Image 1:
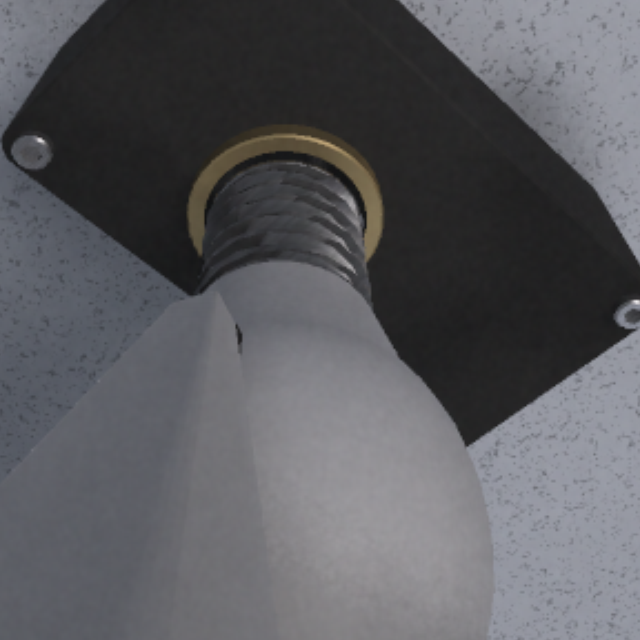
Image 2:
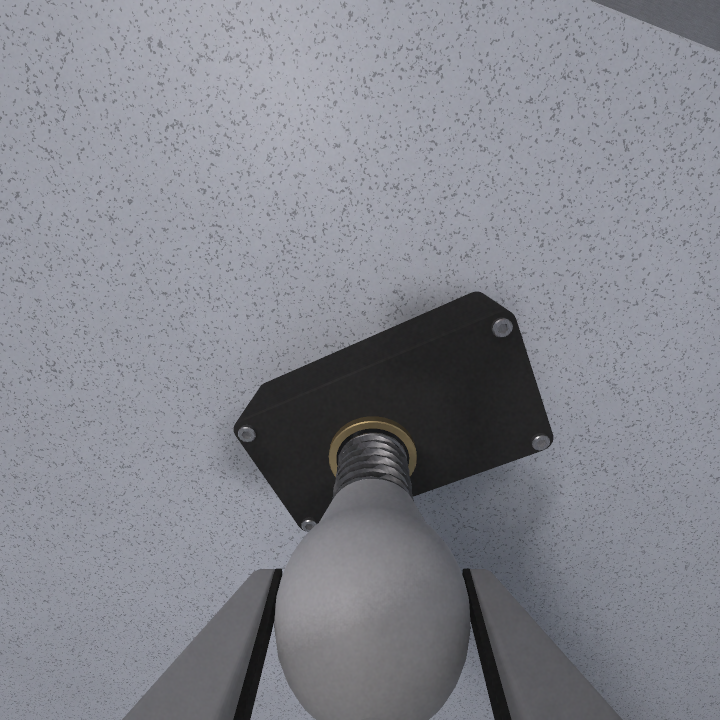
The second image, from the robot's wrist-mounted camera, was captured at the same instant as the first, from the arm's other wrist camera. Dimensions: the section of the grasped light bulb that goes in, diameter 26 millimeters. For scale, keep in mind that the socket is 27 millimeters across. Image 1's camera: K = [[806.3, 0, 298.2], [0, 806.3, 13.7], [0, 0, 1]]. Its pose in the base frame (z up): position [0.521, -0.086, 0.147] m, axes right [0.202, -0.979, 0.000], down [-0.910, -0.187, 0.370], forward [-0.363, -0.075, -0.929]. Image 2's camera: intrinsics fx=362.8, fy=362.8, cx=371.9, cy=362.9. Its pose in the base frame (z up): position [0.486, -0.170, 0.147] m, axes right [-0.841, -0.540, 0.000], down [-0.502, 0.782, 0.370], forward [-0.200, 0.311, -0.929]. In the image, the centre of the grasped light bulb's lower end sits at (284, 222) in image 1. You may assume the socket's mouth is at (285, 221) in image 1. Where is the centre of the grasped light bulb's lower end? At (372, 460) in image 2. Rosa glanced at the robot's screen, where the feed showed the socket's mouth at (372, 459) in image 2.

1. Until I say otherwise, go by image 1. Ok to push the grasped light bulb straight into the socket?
Yes. It's lined up and straight, so push it straight in.
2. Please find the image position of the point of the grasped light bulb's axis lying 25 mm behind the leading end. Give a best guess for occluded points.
(281, 333)
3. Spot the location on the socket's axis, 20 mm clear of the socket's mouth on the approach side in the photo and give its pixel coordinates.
(283, 307)
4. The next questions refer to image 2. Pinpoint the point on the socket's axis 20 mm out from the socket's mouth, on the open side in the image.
(372, 498)
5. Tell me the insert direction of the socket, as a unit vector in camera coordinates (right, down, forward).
[0.00, -0.37, 0.93]
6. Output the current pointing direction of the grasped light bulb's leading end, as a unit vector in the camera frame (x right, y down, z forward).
[0.00, -0.37, 0.93]
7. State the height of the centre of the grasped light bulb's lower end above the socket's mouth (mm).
0.2
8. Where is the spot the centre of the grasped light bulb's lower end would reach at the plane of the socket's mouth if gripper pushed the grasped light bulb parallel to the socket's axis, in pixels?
(372, 460)
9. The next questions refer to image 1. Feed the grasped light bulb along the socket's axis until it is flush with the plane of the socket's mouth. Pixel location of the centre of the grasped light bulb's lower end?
(284, 221)
